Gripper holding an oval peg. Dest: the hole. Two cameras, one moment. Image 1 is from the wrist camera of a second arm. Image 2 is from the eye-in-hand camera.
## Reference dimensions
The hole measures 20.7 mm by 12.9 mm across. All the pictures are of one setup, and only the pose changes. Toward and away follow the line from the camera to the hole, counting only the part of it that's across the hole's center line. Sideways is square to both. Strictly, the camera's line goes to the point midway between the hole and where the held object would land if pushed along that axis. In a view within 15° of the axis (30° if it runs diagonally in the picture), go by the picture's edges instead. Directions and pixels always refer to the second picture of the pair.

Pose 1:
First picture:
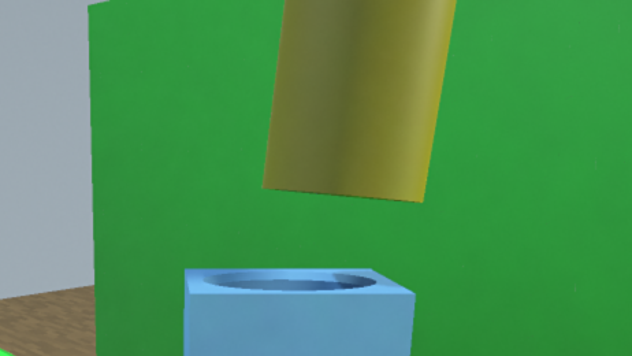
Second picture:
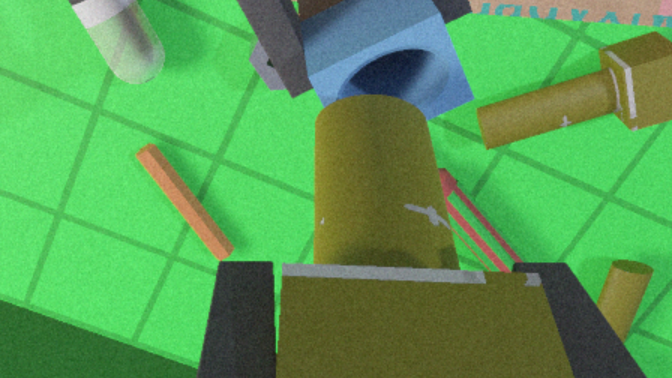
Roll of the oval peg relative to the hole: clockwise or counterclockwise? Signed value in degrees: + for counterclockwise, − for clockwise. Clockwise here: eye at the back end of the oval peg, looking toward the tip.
-28.1
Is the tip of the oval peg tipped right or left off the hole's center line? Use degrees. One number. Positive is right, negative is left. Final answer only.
+5.1
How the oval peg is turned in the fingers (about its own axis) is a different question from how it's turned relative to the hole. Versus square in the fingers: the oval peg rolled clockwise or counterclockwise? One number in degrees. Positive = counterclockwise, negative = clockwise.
+0.2
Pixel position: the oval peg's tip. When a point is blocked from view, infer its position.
(371, 125)
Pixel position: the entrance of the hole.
(392, 88)
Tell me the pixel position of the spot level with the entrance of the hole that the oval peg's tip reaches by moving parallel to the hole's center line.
(364, 102)
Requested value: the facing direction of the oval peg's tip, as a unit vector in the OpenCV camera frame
[0.05, -0.59, 0.80]

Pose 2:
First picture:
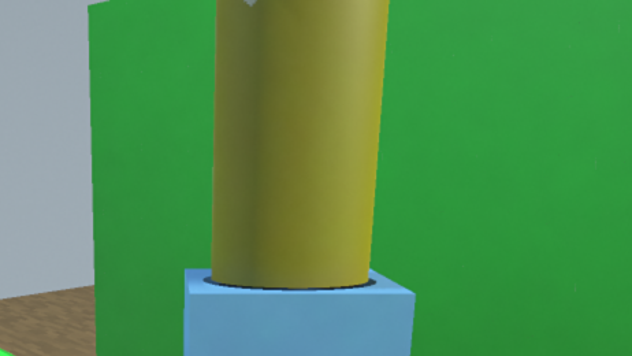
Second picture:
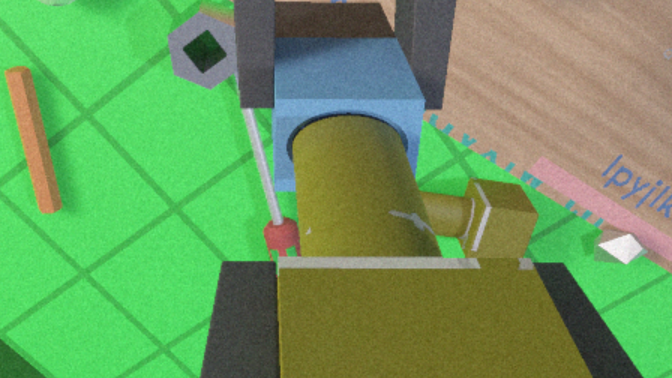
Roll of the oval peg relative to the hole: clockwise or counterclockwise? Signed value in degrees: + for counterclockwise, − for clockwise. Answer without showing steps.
0.0
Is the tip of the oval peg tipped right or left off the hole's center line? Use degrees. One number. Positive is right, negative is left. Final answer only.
0.0
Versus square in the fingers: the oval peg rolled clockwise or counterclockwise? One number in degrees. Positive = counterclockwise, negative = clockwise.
0.0
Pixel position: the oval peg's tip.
(347, 147)
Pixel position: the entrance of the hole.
(347, 147)
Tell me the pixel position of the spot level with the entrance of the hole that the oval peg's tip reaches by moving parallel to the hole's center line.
(347, 147)
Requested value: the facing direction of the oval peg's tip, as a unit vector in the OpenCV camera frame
[-0.01, -0.52, 0.85]

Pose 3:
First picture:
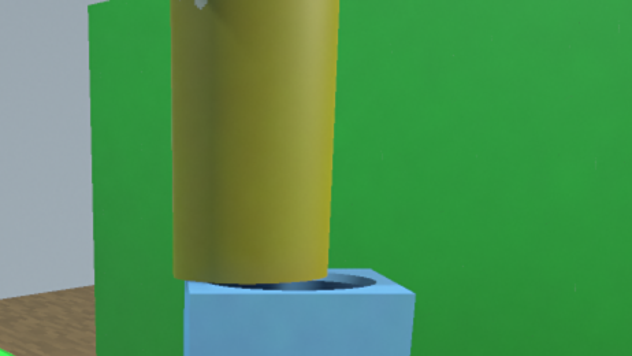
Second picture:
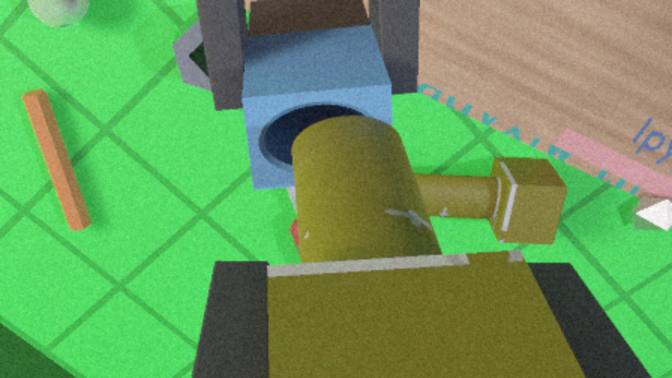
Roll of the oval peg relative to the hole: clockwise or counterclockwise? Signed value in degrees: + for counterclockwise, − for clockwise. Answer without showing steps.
-1.7
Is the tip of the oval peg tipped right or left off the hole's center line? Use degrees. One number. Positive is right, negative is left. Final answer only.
-0.9
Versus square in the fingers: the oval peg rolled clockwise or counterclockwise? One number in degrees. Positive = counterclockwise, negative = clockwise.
+4.8
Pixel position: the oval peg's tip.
(346, 147)
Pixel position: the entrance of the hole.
(319, 139)
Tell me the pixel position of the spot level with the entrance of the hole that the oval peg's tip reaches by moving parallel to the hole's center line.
(346, 146)
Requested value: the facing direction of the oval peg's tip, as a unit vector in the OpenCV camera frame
[-0.01, -0.52, 0.85]
